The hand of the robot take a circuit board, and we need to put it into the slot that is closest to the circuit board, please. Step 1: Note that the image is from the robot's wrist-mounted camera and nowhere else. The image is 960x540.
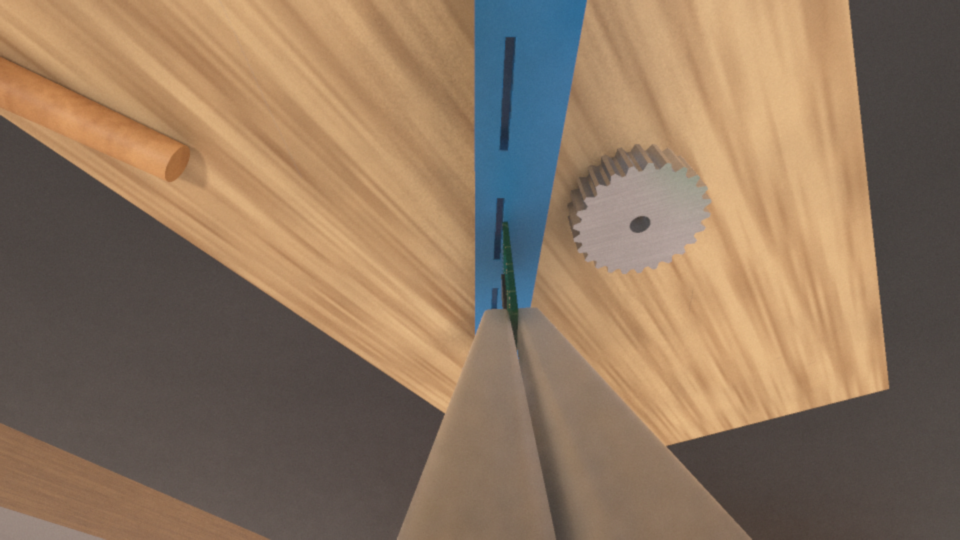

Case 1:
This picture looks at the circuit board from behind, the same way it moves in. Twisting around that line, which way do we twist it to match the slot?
Clockwise.

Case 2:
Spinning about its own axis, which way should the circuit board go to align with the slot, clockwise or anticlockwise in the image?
It should go clockwise.

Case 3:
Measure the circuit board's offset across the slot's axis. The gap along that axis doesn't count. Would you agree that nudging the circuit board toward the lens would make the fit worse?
No

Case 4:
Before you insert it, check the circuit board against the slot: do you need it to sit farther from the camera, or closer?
Closer

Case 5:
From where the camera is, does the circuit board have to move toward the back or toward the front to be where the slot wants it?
front

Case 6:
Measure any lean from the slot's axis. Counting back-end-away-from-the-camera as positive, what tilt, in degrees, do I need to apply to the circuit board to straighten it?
4 degrees

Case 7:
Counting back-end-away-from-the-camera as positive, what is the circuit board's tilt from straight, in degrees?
-4 degrees

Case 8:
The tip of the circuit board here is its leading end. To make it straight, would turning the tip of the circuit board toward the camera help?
Yes

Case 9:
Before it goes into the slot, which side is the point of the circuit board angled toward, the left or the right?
It's angled toward the left.

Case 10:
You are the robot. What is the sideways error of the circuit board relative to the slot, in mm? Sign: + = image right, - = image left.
+1.8 mm

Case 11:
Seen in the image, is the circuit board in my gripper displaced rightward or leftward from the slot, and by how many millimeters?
Rightward, 1.8 mm
